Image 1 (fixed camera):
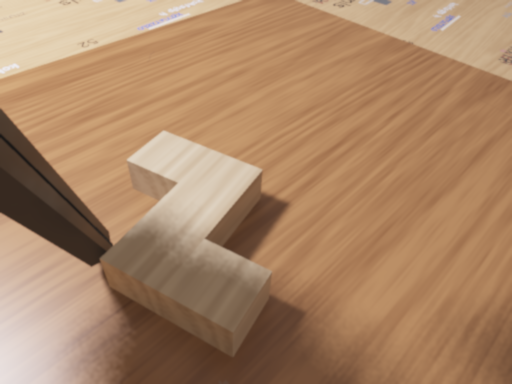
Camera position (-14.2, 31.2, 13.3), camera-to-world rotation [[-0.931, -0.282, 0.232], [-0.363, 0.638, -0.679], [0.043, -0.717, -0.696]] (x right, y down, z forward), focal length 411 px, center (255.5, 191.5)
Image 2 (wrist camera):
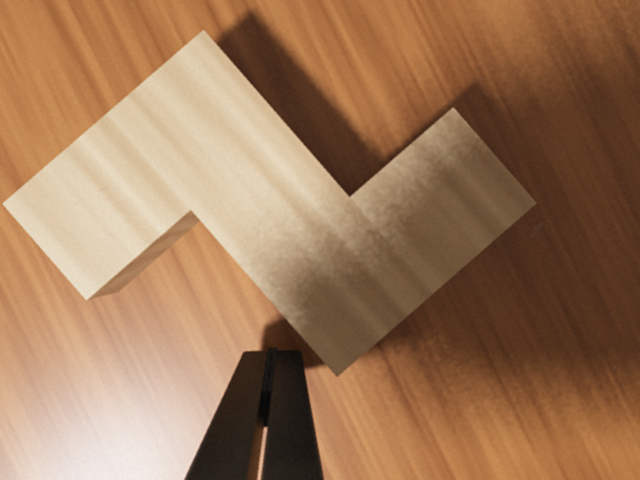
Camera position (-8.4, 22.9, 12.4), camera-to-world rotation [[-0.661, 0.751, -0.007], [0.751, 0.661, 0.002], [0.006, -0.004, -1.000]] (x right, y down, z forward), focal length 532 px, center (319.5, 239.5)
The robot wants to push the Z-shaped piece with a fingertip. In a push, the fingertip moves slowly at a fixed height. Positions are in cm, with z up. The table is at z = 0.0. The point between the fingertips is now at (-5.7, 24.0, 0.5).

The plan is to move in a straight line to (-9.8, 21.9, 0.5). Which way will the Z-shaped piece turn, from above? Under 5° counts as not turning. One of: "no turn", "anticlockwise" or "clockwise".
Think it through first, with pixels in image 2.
The push goes from (273, 364) to (323, 165).
In image 2, it goes mostly up.
The center of mass is at (273, 206).
The push's line passes right of the center of mass.
Pushing up, right of the center of mass, turns it counterclockwise.
Answer: anticlockwise
